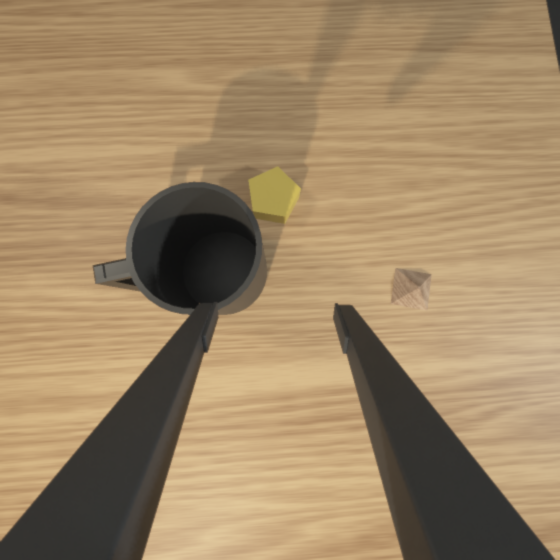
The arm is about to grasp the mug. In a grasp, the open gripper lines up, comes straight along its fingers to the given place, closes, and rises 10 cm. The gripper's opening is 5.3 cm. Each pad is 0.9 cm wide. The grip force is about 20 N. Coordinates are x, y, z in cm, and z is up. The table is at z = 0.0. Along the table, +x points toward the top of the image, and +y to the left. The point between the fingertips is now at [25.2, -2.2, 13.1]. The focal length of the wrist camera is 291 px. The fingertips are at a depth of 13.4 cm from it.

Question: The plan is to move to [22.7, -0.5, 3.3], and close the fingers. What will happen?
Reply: The fingers miss it, and close on air.

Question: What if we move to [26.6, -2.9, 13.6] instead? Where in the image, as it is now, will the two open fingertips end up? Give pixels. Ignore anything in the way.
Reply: [232, 276] and [350, 277]

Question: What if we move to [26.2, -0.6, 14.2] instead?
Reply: [176, 285] and [300, 287]
